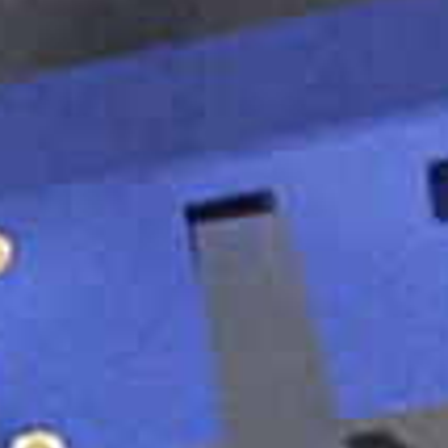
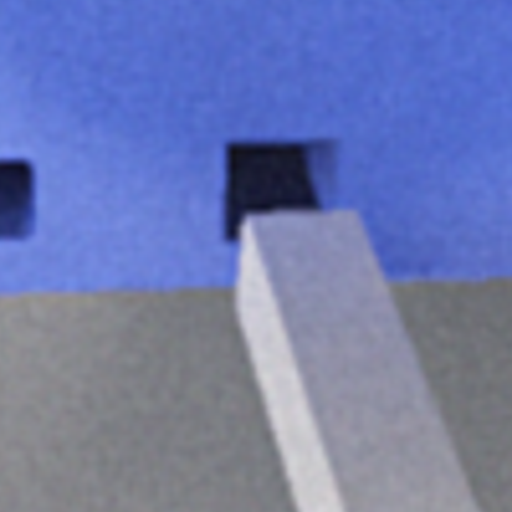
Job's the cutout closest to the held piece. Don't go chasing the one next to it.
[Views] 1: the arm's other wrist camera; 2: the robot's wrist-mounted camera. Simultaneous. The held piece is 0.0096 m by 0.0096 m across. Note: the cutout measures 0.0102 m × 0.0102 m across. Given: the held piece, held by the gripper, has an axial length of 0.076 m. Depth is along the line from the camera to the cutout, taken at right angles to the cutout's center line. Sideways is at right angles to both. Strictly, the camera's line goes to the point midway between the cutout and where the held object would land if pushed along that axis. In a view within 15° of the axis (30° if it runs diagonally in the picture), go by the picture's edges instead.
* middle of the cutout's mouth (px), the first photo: (235, 235)
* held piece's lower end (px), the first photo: (244, 258)
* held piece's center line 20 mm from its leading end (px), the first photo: (259, 332)
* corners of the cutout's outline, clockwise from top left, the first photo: (182, 205), (272, 186), (286, 264), (199, 283)
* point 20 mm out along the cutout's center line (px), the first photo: (263, 321)
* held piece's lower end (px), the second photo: (295, 258)
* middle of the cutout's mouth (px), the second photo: (280, 191)
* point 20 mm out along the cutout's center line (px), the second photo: (316, 303)
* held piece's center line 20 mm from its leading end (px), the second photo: (347, 406)
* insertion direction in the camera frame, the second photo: [-0.03, -0.48, 0.88]
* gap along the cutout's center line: 9.2 mm
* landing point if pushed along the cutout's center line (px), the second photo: (279, 208)
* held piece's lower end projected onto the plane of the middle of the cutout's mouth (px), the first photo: (232, 222)
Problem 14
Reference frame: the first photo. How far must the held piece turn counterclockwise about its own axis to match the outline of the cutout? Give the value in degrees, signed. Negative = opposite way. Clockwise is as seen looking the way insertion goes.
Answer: 1
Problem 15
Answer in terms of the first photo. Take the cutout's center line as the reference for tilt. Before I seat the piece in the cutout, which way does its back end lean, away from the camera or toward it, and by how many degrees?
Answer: Toward the camera, by 7 degrees.
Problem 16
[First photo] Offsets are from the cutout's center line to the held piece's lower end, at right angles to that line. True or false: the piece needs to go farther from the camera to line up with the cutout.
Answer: True
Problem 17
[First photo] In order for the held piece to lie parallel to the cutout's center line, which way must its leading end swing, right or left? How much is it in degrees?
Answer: 3° left
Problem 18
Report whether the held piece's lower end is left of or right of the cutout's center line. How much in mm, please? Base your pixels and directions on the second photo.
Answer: 0.5 mm left
